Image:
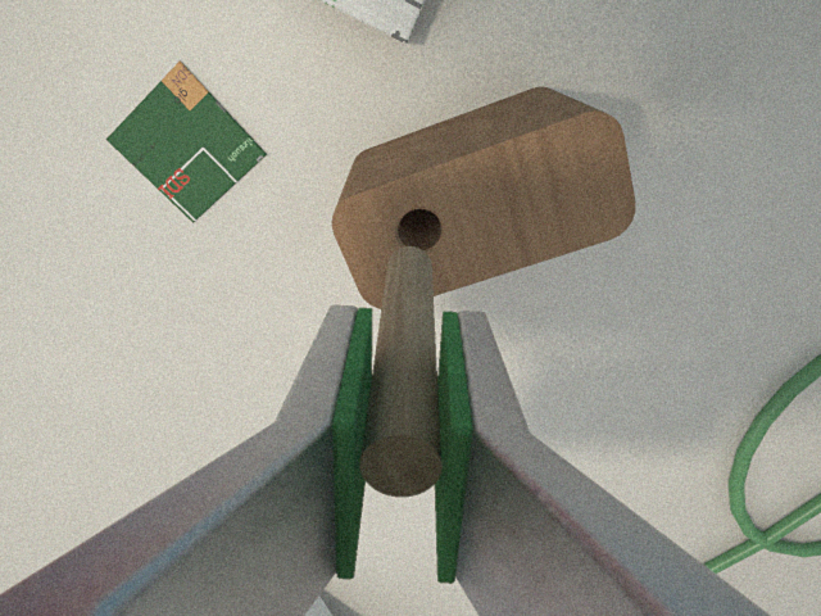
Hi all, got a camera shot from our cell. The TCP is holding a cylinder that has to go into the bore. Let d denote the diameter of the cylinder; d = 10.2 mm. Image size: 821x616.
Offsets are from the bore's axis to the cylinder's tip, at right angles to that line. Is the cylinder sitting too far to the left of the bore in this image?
Yes
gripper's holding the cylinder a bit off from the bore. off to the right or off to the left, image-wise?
to the left
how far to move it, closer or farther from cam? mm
closer, 2.2 mm
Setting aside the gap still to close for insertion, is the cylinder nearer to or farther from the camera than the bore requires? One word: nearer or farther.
farther
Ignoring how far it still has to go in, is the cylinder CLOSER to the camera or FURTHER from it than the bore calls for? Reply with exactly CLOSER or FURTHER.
FURTHER
